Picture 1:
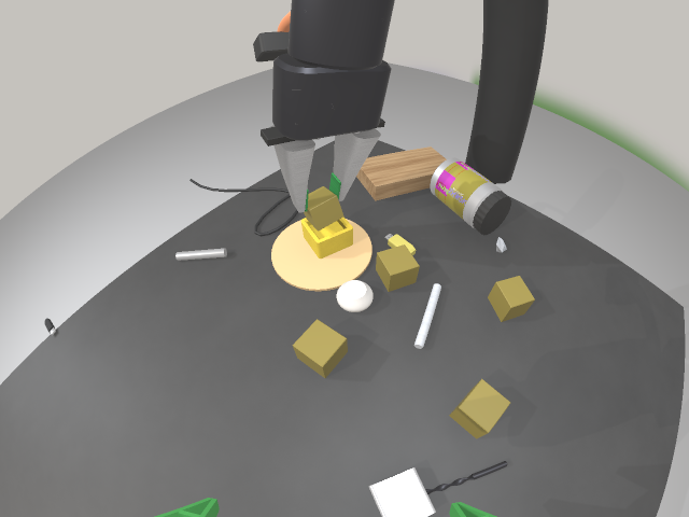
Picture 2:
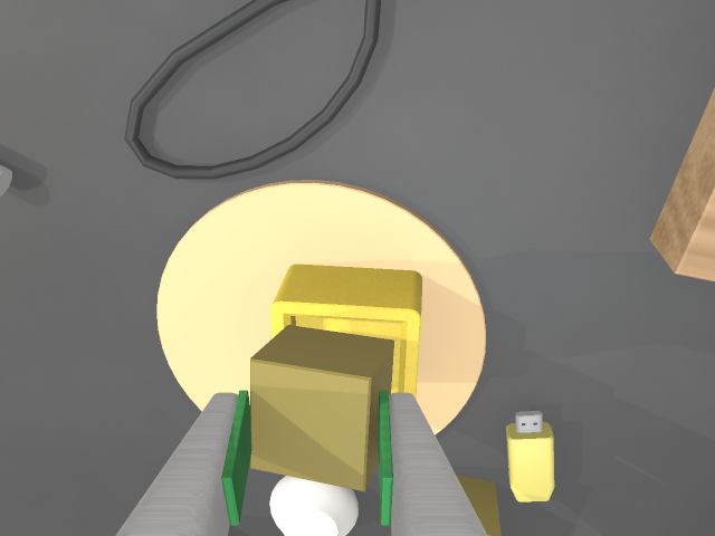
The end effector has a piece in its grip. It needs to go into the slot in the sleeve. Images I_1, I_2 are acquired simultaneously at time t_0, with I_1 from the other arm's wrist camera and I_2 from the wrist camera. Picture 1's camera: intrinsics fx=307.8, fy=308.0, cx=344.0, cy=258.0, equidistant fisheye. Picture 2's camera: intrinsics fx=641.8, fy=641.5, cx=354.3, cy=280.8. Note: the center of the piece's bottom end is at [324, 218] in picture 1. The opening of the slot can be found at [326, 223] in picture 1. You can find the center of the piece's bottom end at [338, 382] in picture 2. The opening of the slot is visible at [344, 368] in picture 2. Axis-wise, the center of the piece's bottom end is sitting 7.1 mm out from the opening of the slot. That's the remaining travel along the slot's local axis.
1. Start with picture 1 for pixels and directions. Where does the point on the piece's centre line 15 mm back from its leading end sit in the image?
[320, 205]
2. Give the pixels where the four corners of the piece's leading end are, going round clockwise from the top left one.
[307, 219], [330, 206], [343, 216], [318, 231]
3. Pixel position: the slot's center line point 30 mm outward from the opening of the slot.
[324, 199]
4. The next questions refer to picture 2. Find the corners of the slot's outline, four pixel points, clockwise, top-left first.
[289, 319], [401, 326], [396, 415], [293, 407]
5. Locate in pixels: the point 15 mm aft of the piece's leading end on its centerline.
[320, 407]
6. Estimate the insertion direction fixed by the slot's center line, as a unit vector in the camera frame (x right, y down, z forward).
[0.11, -0.46, 0.88]
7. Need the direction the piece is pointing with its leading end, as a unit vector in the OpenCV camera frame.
[0.27, -0.26, 0.93]
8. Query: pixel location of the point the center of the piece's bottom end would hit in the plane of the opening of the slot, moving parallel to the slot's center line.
[342, 366]
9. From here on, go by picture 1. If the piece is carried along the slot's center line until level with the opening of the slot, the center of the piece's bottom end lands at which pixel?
[325, 223]
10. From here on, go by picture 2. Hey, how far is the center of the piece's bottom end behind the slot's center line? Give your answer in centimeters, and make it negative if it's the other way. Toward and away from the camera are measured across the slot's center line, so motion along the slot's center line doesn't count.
-0.05
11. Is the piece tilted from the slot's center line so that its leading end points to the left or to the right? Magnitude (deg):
right, 11.4 degrees
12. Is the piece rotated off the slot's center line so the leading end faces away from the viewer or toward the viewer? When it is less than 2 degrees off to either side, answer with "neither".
away
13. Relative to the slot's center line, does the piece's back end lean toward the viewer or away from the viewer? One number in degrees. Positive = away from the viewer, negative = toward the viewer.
-9.8
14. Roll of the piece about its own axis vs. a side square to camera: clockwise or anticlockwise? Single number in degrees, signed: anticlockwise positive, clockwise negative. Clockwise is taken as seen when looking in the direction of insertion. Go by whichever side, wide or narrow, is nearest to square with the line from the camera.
29.9
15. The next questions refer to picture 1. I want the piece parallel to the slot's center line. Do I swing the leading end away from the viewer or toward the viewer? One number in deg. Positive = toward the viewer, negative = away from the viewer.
-6.7
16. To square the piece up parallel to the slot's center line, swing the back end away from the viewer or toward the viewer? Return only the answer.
toward
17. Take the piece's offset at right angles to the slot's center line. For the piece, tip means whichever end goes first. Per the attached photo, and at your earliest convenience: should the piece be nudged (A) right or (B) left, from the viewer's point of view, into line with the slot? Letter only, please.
A
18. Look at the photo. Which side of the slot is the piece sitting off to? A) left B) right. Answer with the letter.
A
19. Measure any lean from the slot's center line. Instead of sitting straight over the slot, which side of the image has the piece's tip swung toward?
Right
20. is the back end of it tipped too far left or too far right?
left
